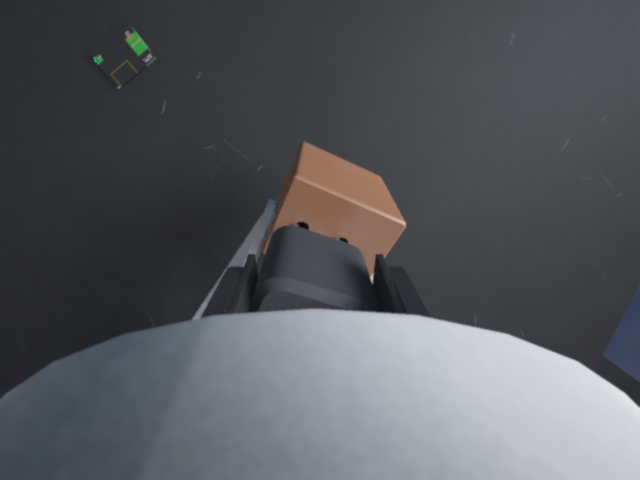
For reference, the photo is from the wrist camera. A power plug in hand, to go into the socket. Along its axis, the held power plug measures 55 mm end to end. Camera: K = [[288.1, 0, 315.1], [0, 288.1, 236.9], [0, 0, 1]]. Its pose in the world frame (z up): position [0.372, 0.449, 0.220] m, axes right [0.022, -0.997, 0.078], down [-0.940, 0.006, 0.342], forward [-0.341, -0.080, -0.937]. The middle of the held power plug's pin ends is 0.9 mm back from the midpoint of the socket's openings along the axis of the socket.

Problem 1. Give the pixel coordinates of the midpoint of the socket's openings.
(321, 235)
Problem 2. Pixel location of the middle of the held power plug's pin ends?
(314, 234)
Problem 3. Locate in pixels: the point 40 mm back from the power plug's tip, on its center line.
(315, 290)
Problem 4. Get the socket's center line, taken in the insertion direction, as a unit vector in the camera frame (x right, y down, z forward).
[0.01, -0.51, 0.86]
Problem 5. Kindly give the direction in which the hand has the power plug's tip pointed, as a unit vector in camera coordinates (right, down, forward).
[-0.01, -0.44, 0.90]
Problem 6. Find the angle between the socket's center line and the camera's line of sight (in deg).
31 degrees
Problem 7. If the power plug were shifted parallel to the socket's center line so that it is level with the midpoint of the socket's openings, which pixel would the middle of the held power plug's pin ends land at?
(314, 233)
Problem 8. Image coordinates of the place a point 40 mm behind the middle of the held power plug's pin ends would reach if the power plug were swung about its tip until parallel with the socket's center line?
(312, 298)
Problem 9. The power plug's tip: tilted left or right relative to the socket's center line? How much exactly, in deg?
left, 1 degree
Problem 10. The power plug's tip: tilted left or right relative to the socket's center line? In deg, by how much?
left, 1 degree
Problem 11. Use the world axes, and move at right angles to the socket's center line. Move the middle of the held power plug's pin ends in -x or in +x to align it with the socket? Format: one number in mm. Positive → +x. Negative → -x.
-1.2
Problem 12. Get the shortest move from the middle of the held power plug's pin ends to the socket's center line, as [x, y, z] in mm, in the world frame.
[-1.2, -3.1, 0.0]
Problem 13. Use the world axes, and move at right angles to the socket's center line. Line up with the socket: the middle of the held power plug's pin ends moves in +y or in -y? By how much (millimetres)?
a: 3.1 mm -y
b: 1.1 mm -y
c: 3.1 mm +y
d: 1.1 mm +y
a
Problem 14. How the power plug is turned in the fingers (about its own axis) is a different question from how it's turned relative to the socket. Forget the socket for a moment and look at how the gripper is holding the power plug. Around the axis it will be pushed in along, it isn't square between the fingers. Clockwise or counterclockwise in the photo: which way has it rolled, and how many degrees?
clockwise, 21 degrees
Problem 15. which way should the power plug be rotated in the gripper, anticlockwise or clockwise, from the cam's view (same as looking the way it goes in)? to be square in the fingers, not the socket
anticlockwise
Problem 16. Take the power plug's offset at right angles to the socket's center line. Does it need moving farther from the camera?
Yes.
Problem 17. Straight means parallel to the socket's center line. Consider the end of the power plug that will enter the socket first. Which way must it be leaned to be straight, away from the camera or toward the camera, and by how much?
Toward the camera, 5°
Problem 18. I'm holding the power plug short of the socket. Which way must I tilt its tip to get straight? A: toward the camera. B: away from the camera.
A
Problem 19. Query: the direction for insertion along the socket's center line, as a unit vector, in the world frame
[0.19, -0.09, -0.98]
